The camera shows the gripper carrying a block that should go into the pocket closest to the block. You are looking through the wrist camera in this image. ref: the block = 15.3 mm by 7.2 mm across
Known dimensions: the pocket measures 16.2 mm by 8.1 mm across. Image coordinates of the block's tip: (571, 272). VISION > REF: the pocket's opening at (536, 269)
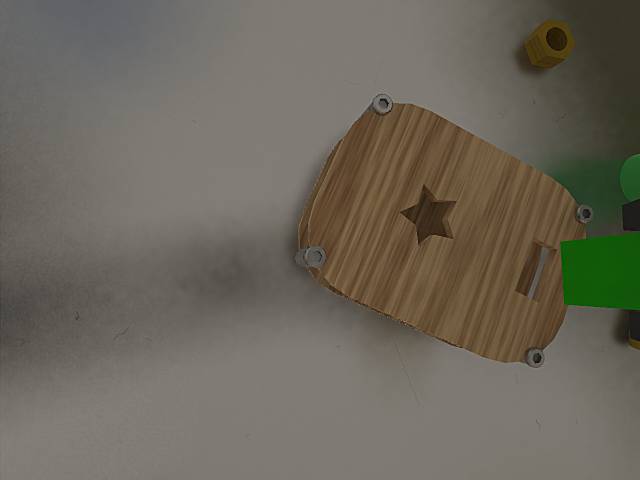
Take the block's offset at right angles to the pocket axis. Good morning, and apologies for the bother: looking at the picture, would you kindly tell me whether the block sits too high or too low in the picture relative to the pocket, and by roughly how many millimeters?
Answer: Too low, by 1 mm

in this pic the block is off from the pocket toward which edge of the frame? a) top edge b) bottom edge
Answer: b

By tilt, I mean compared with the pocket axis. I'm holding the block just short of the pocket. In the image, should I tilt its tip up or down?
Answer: Up

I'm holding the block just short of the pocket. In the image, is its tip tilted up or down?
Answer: Down

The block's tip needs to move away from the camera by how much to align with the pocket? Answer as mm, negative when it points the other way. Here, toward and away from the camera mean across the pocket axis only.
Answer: 0

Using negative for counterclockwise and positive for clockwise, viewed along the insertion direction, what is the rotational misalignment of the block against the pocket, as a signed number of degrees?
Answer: -24°

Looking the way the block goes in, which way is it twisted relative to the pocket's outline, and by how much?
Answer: Counterclockwise, 24°
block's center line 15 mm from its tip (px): (629, 271)
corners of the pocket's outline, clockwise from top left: (534, 237), (557, 249), (538, 302), (515, 290)
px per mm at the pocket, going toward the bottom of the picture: 3.6
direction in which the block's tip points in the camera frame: [-0.22, 0.09, 0.97]
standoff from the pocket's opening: 12 mm
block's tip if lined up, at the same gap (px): (572, 270)
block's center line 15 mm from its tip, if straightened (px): (628, 274)
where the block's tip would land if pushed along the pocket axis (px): (535, 272)
